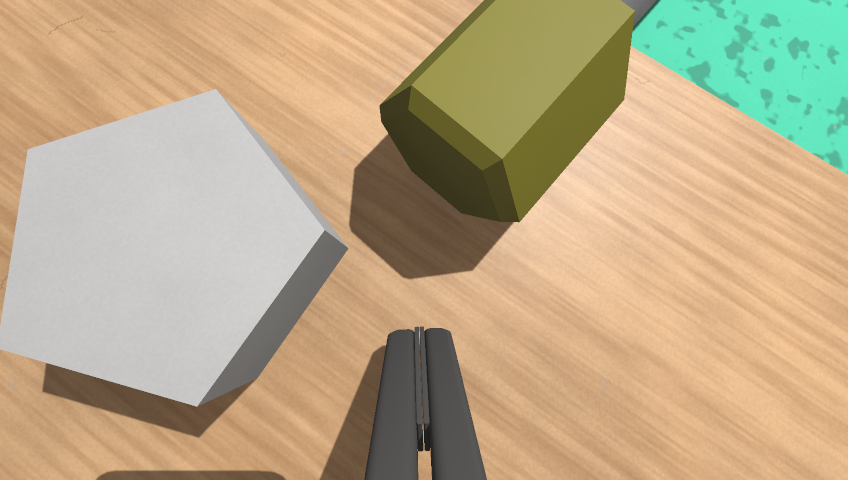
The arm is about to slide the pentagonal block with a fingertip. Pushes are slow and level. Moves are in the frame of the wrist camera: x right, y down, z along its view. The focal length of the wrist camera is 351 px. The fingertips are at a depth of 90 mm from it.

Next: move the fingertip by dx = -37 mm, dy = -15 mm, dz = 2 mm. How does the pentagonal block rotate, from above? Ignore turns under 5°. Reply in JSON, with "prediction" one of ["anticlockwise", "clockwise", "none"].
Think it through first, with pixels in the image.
The push goes from (419, 339) to (279, 279).
In the image, it goes mostly left.
The center of mass is at (193, 247). Projected to the push's height, it's at (207, 250).
The push's line passes through the center of mass.
Pushing left, through the center of mass, slides it with almost no turn.
Answer: {"prediction": "none"}

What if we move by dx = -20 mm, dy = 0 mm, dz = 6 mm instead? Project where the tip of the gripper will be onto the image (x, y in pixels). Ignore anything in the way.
(347, 332)
